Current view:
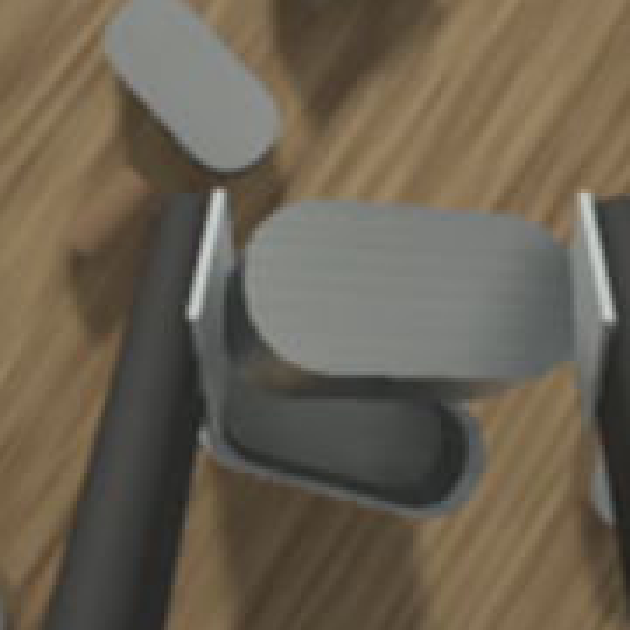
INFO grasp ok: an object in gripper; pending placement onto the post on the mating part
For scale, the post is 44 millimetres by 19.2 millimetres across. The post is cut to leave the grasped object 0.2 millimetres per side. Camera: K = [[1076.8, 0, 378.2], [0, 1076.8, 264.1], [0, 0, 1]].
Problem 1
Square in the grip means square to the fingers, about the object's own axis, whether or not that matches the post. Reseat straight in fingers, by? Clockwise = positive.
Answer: +3.4°
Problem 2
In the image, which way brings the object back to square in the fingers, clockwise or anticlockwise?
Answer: clockwise
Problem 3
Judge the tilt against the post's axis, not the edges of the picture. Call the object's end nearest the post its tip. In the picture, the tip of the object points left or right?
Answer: left
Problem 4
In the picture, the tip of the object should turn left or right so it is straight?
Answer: right
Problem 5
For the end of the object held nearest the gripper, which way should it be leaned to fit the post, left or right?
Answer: left
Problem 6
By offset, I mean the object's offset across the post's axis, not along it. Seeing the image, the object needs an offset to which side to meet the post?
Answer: The left
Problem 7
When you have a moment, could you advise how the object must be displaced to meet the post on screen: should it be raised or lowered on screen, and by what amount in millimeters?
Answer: Lowered, 16.9 mm
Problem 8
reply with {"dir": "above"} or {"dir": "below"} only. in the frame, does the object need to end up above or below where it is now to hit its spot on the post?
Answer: {"dir": "below"}
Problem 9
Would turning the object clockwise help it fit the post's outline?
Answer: Yes.
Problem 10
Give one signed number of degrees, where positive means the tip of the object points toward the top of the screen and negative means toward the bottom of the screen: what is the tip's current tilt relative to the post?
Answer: -14.3
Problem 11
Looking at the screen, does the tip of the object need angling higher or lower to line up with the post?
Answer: Higher
